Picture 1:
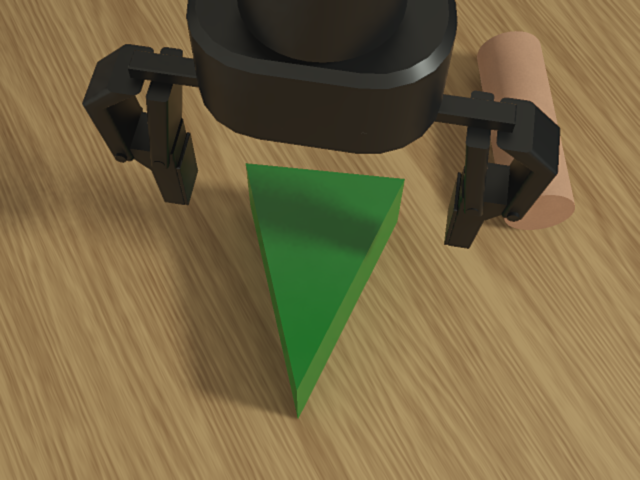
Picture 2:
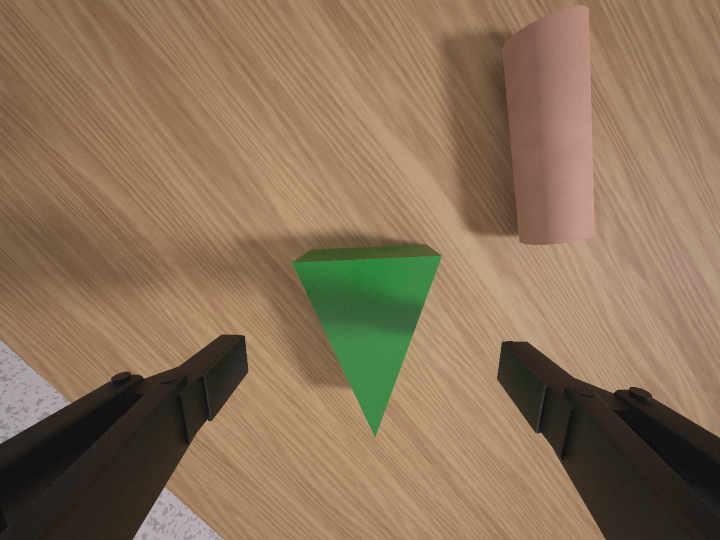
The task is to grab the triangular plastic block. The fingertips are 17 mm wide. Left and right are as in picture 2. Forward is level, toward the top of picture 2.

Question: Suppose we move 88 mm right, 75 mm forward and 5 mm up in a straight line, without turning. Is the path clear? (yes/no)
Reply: yes
